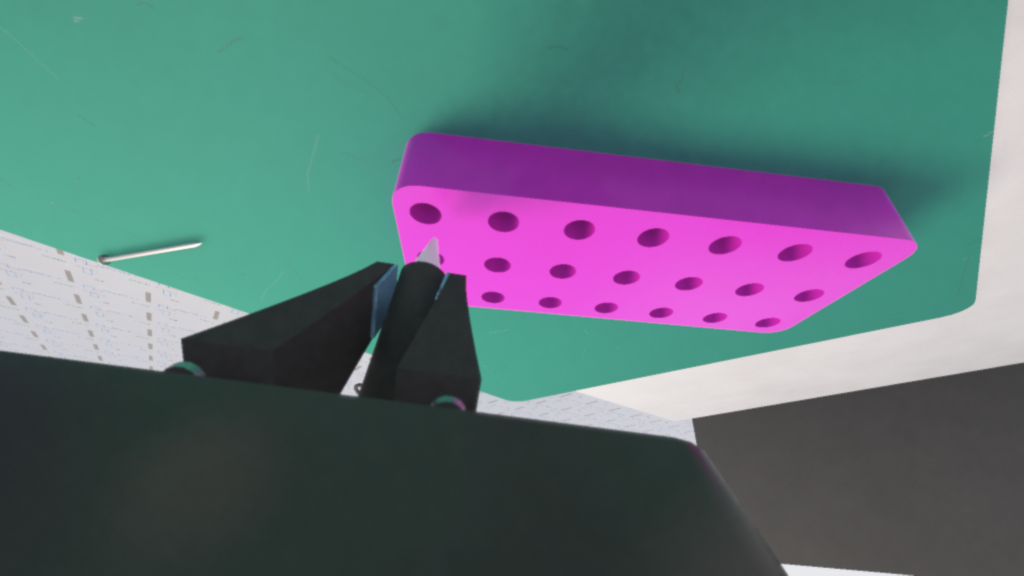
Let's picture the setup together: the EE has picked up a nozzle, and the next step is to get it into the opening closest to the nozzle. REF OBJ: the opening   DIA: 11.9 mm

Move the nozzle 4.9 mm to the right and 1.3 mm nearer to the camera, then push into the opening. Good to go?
Not yet. That move goes the wrong way. Tilt the nozzle's tail end 4.1° to the right and 9.6° further from the camera, pivoting on its tip. Shift the nozzle 4.9 mm to the left and 1.3 mm nearer to the camera. Then slide it straight in.

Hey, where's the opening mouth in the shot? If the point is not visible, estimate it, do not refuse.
[425, 213]

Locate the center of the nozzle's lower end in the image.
[434, 239]

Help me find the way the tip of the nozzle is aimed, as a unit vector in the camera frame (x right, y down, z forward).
[0.06, -0.75, 0.66]

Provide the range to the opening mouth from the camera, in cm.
15.2 cm

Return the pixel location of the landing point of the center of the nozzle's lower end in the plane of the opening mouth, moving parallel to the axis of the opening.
[438, 219]

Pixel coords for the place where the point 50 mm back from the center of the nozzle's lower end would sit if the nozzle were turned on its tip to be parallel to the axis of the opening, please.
[410, 373]

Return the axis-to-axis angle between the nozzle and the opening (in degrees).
10.5°
